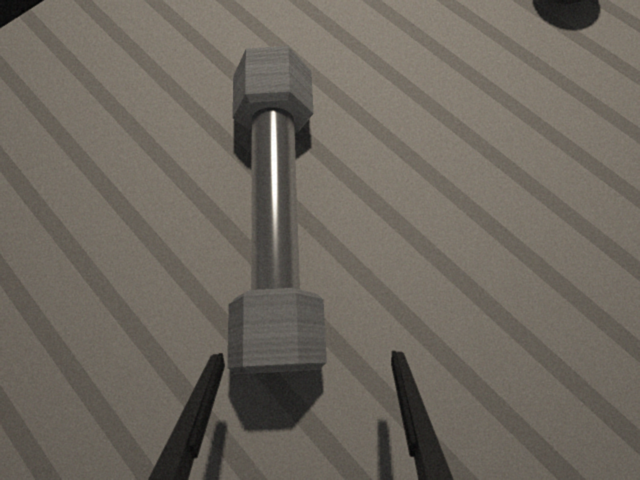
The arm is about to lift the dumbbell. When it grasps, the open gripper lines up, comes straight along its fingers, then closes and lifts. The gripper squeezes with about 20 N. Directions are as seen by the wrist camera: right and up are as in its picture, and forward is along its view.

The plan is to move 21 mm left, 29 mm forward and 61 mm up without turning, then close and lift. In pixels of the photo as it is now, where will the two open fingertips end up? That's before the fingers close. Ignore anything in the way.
[195, 217] and [337, 214]

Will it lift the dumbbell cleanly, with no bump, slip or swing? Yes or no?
No

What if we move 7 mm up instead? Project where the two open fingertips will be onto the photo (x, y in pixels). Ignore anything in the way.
[224, 342] and [391, 339]

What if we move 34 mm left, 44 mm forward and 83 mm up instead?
[181, 177] and [312, 174]

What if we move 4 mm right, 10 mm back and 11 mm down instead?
[227, 395] and [405, 393]
